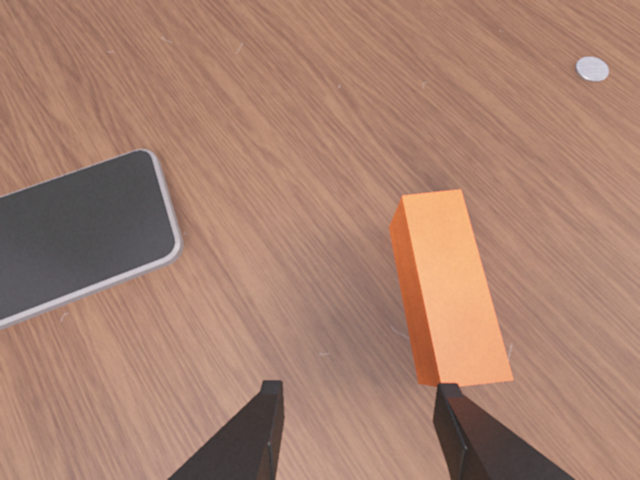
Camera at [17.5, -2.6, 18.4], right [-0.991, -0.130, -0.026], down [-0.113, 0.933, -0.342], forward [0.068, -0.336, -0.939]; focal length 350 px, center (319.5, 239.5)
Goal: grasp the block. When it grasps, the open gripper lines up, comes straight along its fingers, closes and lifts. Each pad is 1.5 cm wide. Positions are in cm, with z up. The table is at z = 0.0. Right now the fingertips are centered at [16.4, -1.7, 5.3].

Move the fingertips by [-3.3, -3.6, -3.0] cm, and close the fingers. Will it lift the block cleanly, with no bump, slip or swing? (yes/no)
yes

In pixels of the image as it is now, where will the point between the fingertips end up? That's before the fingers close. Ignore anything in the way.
[434, 317]
